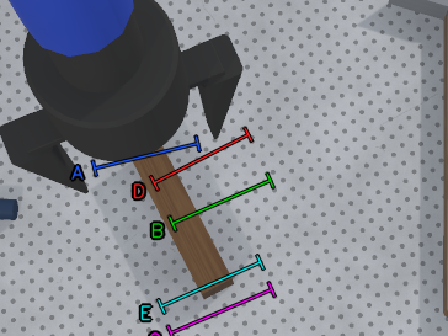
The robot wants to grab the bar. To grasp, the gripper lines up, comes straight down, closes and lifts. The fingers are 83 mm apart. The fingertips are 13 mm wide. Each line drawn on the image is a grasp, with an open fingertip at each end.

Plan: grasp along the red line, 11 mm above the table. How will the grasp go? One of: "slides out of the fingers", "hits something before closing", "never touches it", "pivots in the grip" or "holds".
hits something before closing
